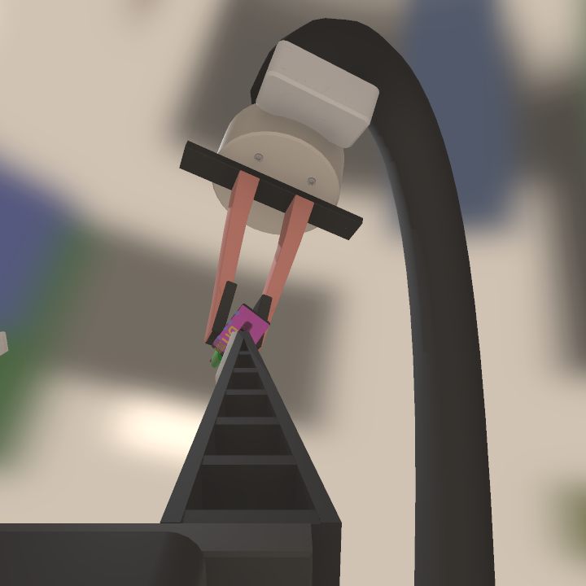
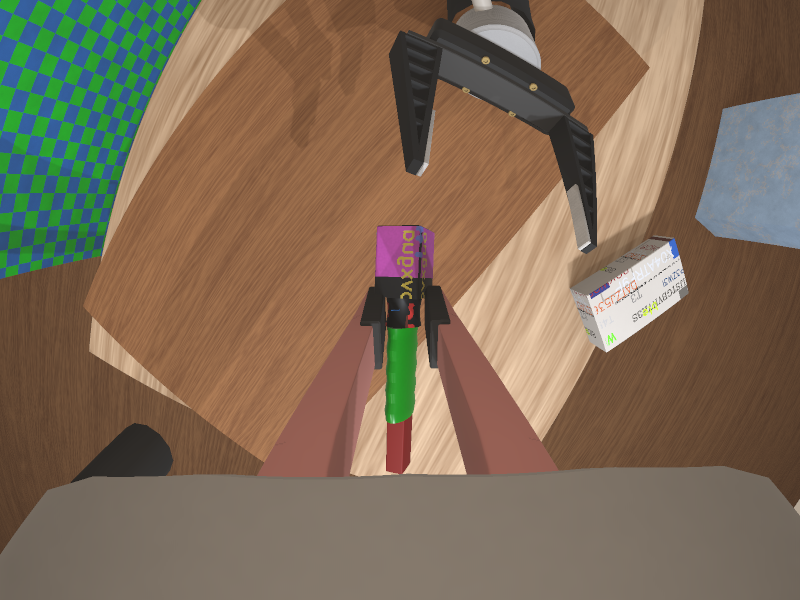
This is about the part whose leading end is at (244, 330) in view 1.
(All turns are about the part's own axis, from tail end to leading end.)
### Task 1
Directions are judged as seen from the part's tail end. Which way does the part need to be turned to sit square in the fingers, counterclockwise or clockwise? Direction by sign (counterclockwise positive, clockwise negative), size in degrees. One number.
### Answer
-18
